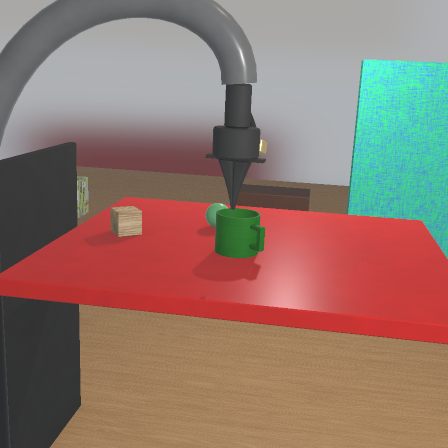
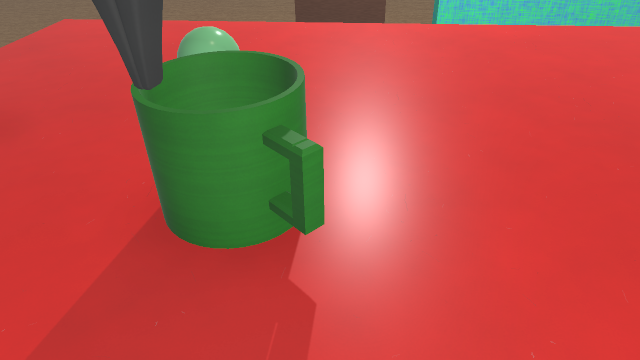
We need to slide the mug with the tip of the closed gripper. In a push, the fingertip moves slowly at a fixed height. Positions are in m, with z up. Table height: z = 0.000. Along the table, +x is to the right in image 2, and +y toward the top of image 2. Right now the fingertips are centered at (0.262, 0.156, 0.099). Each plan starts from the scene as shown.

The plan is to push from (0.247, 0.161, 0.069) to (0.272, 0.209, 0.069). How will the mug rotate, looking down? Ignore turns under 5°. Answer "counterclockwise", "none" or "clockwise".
none

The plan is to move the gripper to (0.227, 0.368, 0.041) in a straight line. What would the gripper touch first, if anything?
The mug

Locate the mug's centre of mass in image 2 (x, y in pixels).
(236, 158)
